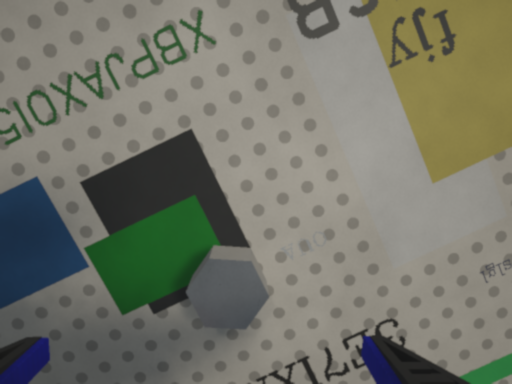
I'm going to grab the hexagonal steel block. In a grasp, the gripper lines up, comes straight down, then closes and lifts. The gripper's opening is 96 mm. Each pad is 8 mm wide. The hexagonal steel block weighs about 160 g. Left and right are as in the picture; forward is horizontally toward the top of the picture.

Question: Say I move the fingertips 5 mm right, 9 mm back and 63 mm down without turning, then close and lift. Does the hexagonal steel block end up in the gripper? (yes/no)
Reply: yes

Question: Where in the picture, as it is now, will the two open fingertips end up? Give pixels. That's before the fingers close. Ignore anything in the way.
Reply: (140, 286) and (324, 286)

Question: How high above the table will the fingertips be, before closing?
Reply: 8 mm
